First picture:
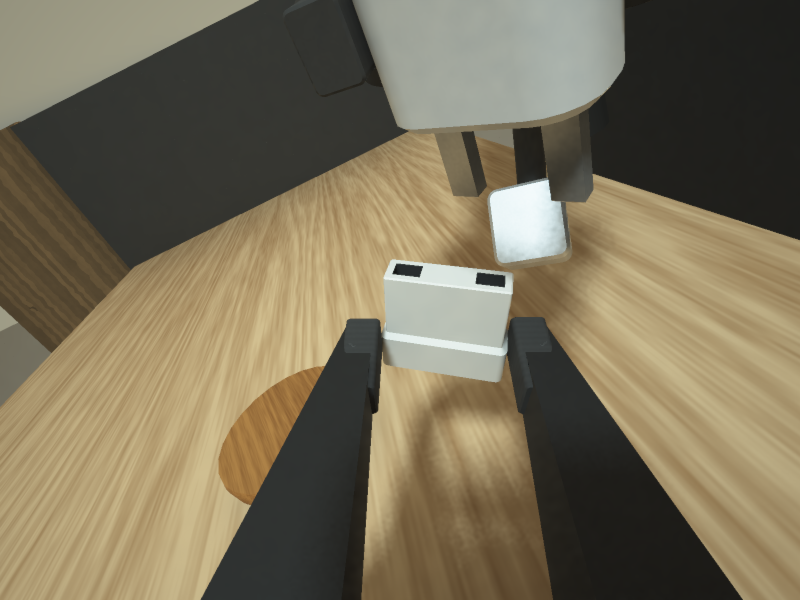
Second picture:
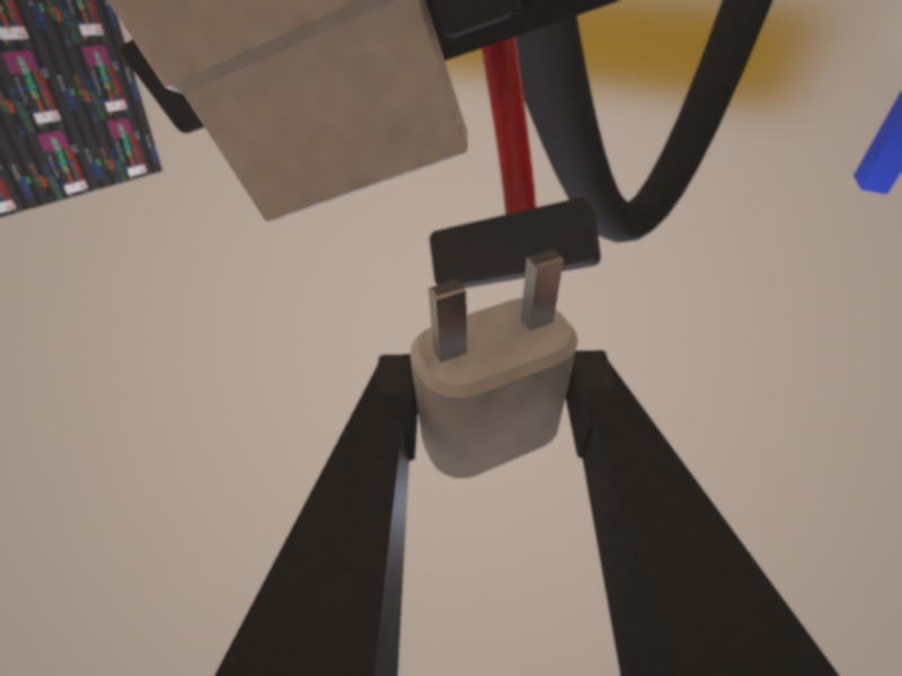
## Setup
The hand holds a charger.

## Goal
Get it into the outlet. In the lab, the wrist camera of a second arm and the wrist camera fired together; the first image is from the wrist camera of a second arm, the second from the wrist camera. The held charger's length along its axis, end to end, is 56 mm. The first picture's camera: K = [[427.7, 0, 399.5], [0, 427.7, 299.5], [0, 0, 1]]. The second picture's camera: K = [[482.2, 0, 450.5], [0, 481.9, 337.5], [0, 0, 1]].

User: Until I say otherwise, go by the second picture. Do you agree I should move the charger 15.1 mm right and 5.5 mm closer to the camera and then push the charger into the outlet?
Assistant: No. That move goes the wrong way. Tilt the charger's back end 16 degrees right and 10 degrees closer to the camera, pivoting on its tip. Turn it 24 degrees counterclockwise, as seen from its back end. Move the charger 15.1 mm left and 5.5 mm closer to the camera. Then slide it straight in.
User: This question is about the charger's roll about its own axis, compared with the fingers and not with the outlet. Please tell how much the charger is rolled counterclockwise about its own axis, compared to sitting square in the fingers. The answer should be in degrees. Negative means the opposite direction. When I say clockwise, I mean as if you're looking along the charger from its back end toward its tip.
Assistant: -24
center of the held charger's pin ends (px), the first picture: (517, 195)
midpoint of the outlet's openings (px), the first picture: (448, 274)
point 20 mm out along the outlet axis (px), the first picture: (453, 206)
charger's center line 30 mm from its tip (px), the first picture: (485, 32)
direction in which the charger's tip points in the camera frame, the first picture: [0.34, 0.70, 0.63]
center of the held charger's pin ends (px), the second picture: (497, 271)
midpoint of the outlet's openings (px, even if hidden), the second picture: (366, 178)
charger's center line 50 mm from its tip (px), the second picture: (490, 418)
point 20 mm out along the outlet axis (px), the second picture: (415, 281)
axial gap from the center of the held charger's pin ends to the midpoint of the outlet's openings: 28.1 mm
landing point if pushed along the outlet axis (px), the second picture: (449, 132)
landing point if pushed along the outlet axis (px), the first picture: (499, 301)
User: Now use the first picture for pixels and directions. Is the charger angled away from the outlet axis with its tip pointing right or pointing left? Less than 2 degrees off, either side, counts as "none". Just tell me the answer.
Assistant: right
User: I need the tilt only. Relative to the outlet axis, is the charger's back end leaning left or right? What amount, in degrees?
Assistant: left, 18 degrees
